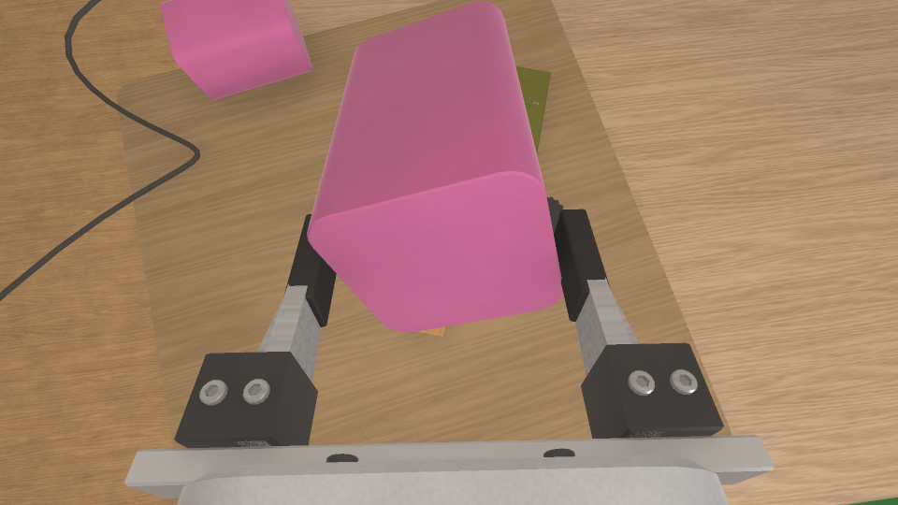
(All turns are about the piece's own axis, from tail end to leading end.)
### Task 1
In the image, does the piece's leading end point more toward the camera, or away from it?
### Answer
Away

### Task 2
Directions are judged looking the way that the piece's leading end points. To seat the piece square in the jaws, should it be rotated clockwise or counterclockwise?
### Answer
Clockwise

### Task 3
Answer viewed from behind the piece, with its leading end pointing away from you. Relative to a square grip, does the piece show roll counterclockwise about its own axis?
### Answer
Yes

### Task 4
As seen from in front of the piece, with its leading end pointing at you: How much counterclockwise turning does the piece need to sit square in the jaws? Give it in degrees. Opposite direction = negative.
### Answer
17
